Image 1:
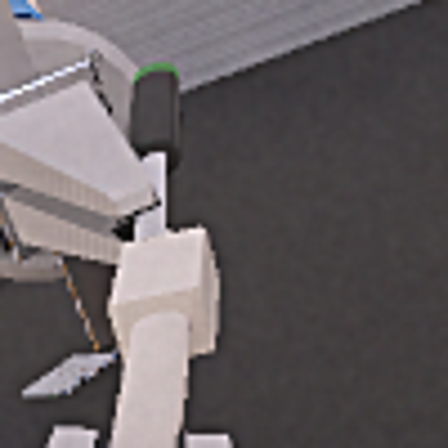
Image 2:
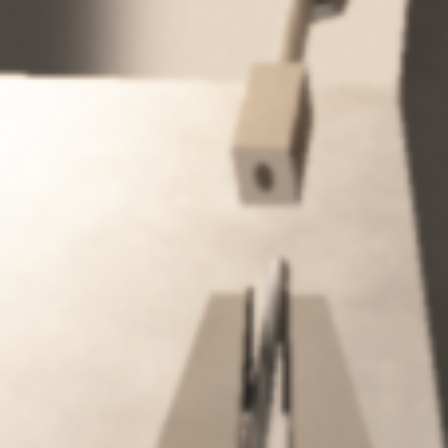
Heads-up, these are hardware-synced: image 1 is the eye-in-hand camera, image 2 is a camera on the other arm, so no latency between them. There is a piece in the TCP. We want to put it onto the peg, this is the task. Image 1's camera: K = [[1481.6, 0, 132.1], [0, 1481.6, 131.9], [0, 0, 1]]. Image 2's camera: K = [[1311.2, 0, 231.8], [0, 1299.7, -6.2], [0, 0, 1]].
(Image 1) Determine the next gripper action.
Tilt the piece's tail end 3.3 degrees right and 3.3 degrees closer to the camera, pivoting on its leading end. Roll it 6.0 degrees counterclockwise, as seen from its tail end. Move the piece 3.3 mm left and 6.6 mm farther from the camera. Then guide it straight on.
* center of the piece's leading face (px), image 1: [171, 263]
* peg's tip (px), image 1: [149, 243]
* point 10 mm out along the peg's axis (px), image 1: [149, 264]
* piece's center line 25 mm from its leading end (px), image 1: [159, 341]
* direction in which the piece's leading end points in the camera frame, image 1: [0.08, -0.32, 0.95]
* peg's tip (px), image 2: [279, 273]
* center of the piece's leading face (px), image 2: [264, 177]
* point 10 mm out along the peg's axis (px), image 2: [286, 224]
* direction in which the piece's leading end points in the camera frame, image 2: [-0.16, 0.55, -0.82]
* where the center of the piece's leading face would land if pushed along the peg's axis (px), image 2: [242, 302]
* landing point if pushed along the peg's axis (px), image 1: [170, 205]
